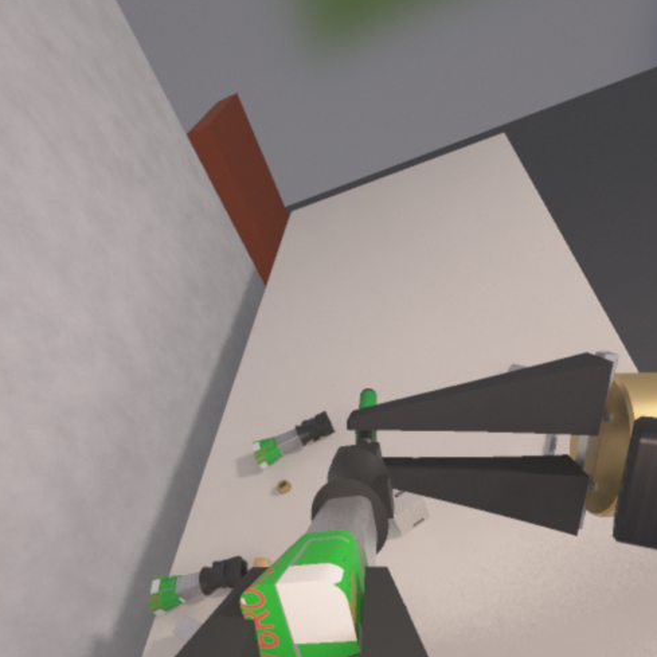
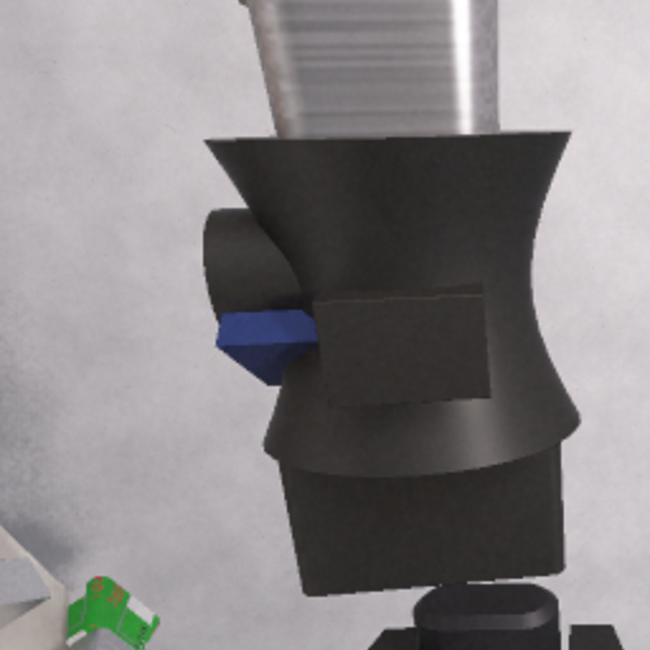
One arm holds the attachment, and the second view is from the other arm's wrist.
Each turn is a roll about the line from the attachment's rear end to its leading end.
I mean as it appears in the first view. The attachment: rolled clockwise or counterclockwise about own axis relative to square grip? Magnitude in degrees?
9 deg counterclockwise
